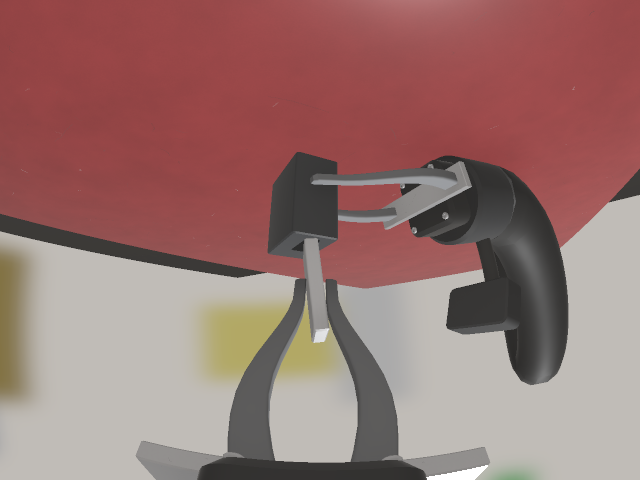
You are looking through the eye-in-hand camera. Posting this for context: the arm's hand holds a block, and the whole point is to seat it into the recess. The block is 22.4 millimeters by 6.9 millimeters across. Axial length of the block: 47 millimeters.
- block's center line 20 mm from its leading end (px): (313, 283)

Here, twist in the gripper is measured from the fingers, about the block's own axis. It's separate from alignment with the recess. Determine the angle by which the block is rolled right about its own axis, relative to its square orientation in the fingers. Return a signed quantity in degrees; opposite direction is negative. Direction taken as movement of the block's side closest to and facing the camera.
3

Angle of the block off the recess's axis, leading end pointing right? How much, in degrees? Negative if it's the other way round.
-7

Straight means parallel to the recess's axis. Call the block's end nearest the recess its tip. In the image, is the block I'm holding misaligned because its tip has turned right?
No
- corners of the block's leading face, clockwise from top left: (305, 238), (316, 237), (313, 257), (304, 258)

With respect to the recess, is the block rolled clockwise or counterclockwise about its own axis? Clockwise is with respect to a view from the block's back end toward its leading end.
counterclockwise

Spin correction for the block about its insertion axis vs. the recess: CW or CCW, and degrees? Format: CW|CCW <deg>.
CW 21

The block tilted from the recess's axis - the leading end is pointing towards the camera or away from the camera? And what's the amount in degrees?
13° away
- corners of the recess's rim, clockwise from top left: (290, 249), (307, 238), (321, 240), (303, 251)
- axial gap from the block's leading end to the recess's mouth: 2.8 mm
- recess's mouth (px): (305, 245)

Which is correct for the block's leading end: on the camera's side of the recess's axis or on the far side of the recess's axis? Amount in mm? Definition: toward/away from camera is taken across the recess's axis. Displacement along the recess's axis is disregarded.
3.8 mm to the camera's side

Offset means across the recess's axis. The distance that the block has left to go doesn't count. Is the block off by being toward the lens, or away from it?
Toward the lens, 3.8 mm.
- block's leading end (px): (309, 248)
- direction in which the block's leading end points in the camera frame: [-0.11, -0.85, 0.52]
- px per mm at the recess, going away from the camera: 0.6
